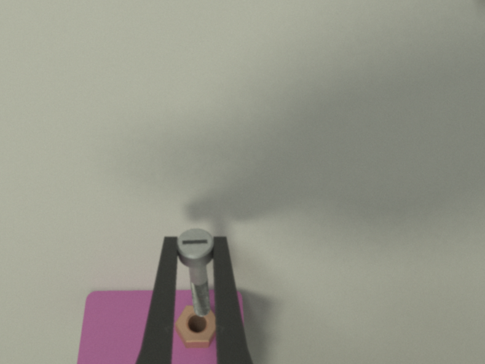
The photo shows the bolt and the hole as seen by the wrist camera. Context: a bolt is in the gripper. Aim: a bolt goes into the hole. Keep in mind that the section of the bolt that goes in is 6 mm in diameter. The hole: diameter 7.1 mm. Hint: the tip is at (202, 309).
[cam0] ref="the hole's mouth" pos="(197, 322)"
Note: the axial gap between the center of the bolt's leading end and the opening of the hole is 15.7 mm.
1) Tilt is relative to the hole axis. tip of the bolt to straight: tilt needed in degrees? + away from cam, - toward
+4°
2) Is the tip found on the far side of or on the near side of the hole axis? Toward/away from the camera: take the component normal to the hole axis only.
Near side
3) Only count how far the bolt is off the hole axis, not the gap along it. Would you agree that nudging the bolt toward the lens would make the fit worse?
Yes
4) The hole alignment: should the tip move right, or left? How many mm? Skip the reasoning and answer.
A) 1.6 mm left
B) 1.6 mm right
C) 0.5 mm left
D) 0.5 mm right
A
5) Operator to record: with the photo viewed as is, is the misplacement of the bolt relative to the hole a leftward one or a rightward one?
Rightward
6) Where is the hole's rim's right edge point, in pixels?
(206, 322)
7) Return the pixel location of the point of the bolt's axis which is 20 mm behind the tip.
(198, 276)
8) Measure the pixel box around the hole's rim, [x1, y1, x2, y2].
[187, 313, 206, 331]
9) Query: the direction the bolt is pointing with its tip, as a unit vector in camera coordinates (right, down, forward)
[0.03, 0.74, 0.67]
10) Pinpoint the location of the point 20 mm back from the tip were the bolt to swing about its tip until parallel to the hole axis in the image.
(203, 279)
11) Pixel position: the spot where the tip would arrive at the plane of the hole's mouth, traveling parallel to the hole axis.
(201, 329)
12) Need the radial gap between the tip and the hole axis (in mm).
3.2 mm
